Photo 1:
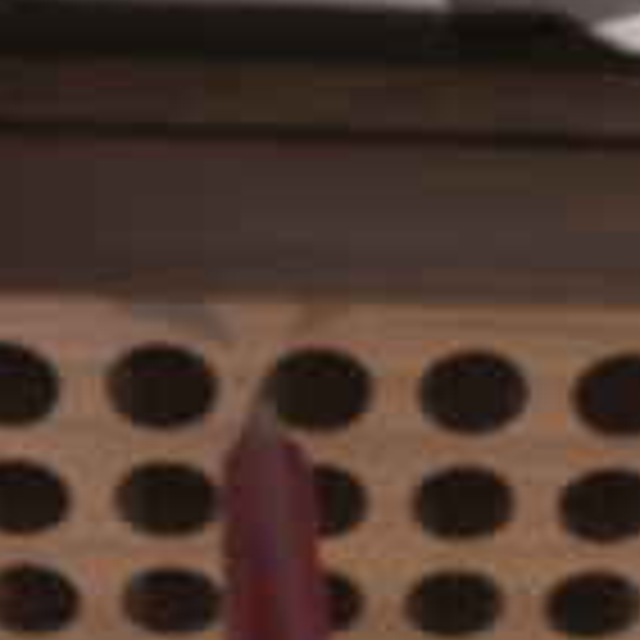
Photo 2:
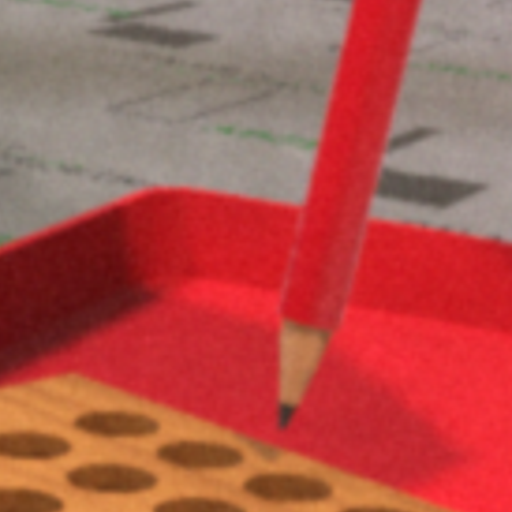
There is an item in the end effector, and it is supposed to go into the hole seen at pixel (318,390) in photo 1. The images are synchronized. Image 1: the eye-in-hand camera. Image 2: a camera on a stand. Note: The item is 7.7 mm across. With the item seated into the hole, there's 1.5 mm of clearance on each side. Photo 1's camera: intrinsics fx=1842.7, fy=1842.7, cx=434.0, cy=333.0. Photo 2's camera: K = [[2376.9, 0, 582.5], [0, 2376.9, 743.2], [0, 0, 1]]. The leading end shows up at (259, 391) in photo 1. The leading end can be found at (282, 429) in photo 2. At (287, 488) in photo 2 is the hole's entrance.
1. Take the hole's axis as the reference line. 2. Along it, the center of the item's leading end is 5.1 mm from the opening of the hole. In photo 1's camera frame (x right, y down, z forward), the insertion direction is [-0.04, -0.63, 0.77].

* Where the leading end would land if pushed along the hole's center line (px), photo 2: (279, 469)

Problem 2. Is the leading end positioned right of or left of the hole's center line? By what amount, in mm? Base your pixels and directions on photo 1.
Left, 5.4 mm

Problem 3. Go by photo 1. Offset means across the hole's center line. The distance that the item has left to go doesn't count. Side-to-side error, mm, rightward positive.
-5.4 mm
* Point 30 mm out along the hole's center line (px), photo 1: (313, 632)
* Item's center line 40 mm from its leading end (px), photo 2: (363, 100)
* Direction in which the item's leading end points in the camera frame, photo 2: [-0.27, 0.91, 0.30]
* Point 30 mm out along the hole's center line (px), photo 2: (302, 239)
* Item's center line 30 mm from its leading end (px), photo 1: (273, 589)

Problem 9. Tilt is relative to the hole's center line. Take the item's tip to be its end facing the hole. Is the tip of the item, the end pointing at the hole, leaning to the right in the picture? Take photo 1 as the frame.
No

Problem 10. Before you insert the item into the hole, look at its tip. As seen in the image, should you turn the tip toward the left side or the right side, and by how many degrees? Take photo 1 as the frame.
The right side, 4 degrees
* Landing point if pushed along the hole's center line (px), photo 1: (261, 355)

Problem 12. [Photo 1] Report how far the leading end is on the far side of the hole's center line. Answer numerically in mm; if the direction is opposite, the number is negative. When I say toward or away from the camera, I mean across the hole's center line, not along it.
-4.1

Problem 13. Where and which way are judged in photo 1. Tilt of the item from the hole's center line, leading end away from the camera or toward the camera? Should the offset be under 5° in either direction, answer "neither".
Away

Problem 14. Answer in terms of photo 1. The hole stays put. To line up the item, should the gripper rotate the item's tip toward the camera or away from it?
Rotate the tip 11° toward the camera.

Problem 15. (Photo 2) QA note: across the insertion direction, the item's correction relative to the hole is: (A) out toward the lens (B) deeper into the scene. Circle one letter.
A

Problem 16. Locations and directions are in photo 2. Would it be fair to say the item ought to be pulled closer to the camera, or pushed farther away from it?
pulled

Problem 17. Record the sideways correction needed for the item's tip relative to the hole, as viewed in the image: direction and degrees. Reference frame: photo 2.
Right, 10°

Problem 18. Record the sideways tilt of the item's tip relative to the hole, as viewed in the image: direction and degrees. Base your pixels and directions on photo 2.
Left, 10°
